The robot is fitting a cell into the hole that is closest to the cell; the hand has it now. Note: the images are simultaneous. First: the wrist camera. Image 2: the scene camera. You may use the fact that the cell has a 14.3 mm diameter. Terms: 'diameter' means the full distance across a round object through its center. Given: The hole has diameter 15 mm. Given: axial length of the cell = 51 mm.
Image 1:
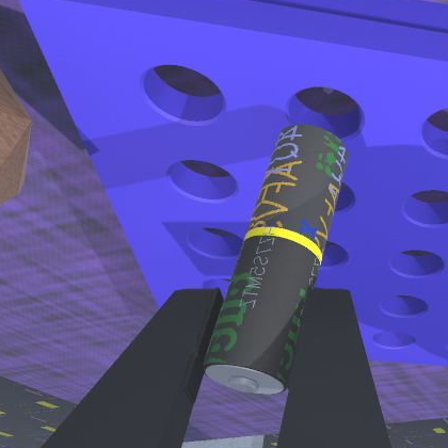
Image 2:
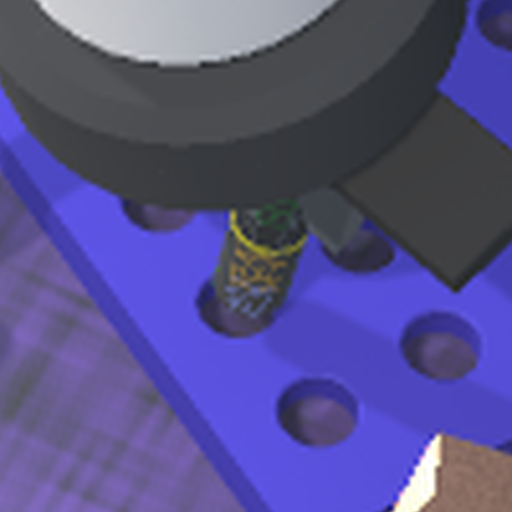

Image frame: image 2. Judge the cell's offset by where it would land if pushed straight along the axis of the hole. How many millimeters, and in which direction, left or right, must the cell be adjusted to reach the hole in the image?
2.1 mm, left
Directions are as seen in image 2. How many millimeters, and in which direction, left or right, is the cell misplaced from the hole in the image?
2.1 mm, right
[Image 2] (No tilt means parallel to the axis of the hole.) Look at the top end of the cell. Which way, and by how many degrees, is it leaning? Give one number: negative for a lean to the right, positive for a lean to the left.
-6°
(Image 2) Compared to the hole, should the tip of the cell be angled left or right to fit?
Right.
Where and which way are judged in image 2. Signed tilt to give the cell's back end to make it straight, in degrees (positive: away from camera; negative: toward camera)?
+5°
